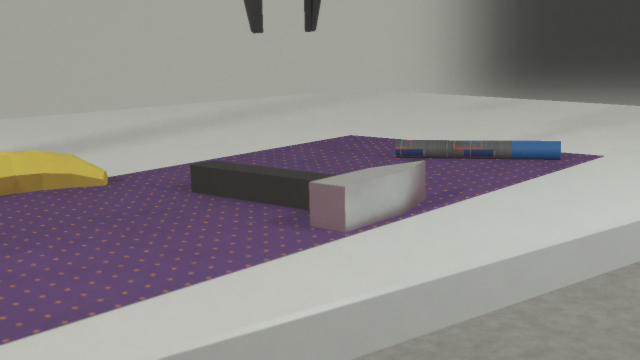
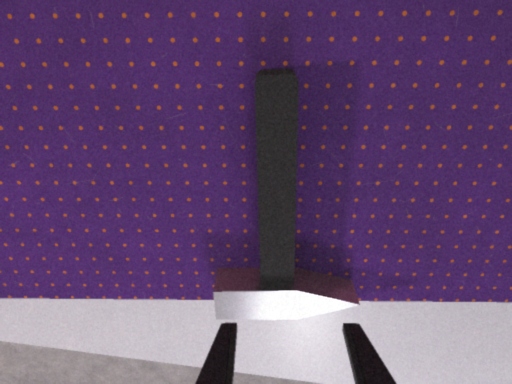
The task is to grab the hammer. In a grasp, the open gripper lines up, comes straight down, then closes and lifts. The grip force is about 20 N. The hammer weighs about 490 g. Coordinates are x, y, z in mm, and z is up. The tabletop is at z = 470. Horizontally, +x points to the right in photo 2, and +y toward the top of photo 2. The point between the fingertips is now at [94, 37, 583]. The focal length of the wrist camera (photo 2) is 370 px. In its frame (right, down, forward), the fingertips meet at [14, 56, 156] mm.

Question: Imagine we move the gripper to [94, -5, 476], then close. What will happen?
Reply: It's held firmly, and lifts cleanly.

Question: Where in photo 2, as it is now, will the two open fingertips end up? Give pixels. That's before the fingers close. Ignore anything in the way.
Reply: [247, 254] and [308, 254]

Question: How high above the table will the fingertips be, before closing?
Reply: 6 mm

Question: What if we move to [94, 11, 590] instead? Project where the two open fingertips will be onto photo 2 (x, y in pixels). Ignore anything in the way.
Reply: [237, 382] and [339, 382]

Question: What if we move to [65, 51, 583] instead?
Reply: [164, 300] and [272, 300]
